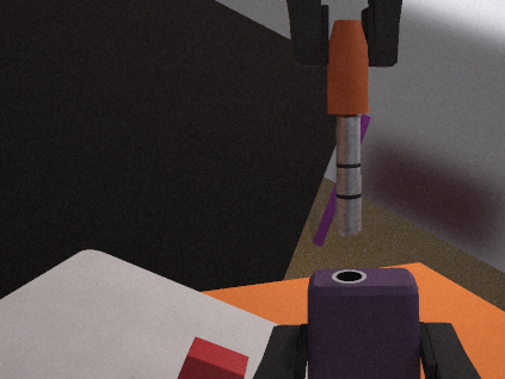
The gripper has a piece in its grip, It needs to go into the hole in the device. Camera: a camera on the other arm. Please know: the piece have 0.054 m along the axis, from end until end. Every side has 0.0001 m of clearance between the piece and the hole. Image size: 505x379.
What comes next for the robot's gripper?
It's lined up and straight, so guide it straight in.

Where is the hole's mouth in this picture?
(349, 276)

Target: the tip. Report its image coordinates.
(348, 233)

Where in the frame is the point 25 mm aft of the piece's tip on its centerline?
(348, 132)

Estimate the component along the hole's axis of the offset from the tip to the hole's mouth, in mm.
10.3

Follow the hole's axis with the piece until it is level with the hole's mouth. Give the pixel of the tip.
(349, 276)

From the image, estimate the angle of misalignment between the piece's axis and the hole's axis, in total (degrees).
0
